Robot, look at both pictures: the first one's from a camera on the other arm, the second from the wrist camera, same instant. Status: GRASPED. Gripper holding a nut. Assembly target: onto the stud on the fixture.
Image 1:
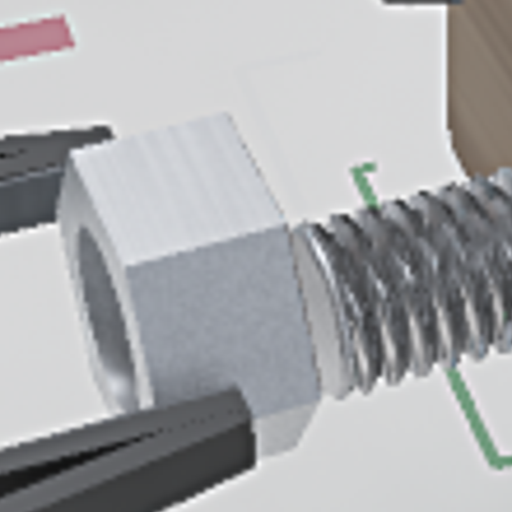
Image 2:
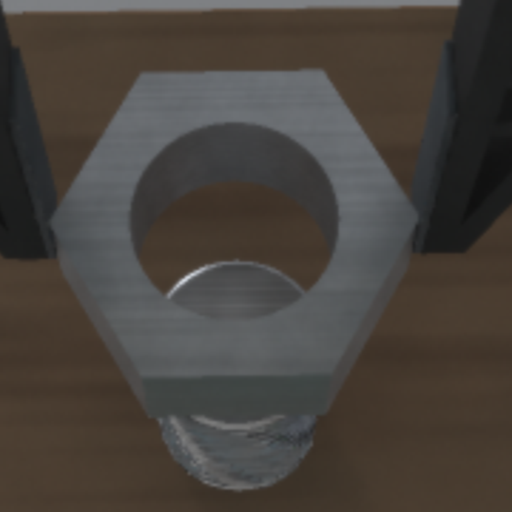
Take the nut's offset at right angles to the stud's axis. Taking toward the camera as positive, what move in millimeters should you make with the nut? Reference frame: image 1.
-3.6 mm
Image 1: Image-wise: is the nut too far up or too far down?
Too far up
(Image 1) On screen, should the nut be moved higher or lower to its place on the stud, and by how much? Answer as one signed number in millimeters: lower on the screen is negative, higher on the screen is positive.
-3.7 mm
